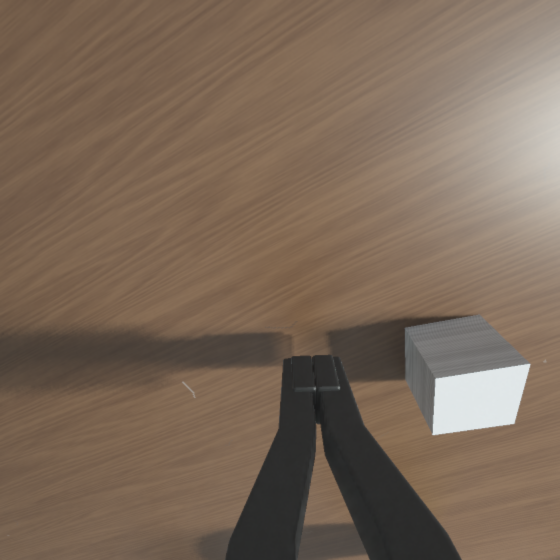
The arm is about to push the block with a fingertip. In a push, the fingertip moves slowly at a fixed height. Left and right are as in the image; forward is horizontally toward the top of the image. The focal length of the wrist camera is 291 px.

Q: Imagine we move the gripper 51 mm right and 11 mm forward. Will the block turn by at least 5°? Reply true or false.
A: true
